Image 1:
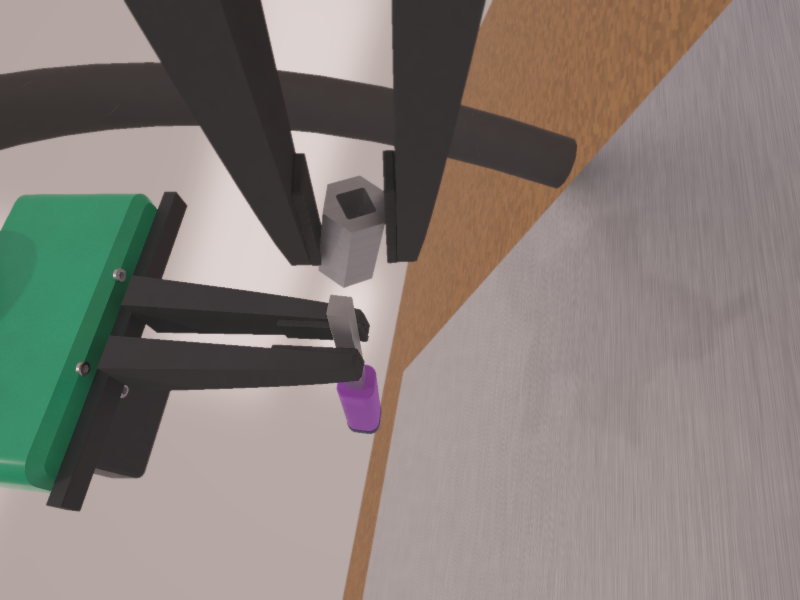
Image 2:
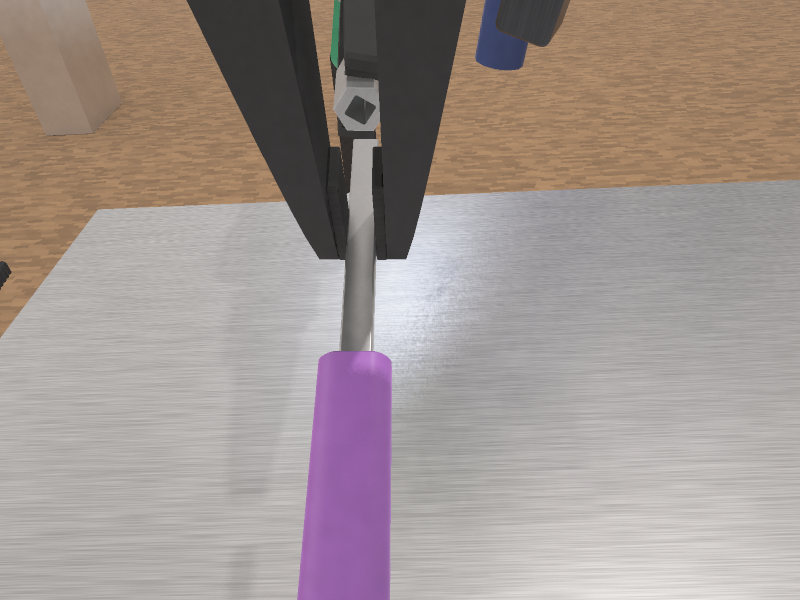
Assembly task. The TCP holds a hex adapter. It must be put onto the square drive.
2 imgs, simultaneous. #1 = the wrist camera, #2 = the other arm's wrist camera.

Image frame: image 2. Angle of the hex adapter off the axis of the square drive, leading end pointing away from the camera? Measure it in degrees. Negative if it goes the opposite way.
-9
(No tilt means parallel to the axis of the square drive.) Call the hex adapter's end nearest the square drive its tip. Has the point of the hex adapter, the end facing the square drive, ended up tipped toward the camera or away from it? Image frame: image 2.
Toward the camera
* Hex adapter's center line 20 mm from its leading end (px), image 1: [354, 213]
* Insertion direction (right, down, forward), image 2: [0.00, 0.82, -0.57]
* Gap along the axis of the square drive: 20.0 mm
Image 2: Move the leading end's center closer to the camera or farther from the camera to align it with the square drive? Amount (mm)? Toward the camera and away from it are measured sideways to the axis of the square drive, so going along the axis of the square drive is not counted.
Closer, 3.7 mm
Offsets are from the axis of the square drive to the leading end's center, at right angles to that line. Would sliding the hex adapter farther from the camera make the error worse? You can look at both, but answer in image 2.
Yes
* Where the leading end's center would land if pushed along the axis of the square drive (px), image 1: [353, 299]
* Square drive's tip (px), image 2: [366, 149]
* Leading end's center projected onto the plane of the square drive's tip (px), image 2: [357, 159]
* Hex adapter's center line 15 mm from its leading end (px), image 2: [360, 85]
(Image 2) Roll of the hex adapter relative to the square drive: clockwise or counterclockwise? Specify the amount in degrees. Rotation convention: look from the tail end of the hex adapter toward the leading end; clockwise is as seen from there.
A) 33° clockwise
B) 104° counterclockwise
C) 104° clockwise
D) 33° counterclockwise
D
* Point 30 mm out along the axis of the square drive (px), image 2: [369, 77]
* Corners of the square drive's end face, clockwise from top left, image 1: [330, 294], [352, 296], [349, 317], [326, 315]
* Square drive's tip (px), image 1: [339, 305]
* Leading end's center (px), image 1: [347, 262]
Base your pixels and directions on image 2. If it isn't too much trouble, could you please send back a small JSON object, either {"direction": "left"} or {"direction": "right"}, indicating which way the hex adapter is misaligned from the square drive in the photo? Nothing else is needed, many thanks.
{"direction": "left"}
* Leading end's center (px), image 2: [360, 110]
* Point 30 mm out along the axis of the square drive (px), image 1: [326, 247]
